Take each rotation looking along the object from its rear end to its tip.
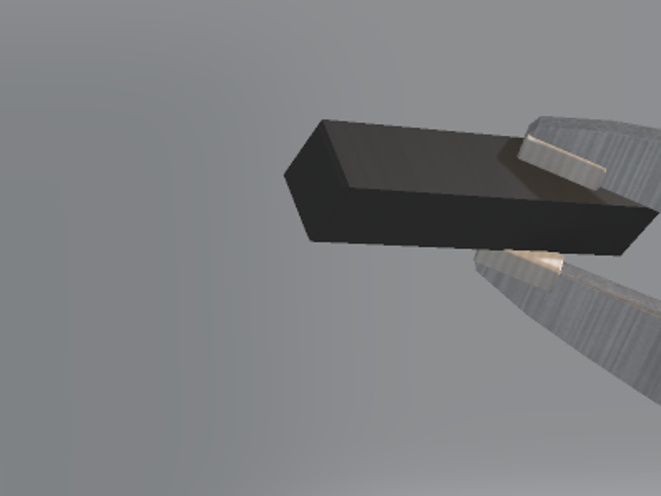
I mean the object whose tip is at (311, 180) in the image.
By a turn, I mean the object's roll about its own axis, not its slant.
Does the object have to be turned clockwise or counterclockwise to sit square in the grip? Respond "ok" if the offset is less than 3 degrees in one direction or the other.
Clockwise
